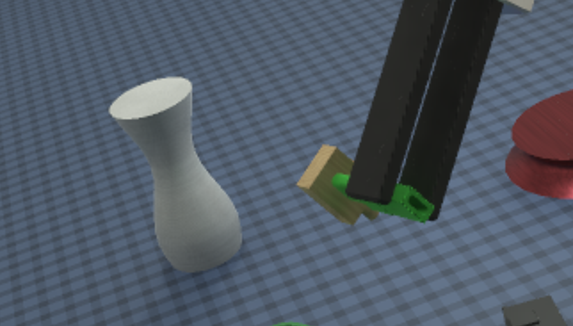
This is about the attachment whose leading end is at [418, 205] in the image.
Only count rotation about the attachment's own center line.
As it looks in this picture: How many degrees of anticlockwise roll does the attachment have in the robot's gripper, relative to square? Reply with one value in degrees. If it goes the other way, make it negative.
-18
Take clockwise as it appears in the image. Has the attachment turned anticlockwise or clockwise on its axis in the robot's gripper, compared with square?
clockwise
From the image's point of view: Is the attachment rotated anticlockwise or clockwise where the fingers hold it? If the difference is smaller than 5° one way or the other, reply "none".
clockwise
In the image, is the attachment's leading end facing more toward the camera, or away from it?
toward
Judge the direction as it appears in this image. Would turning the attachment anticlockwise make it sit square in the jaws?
yes
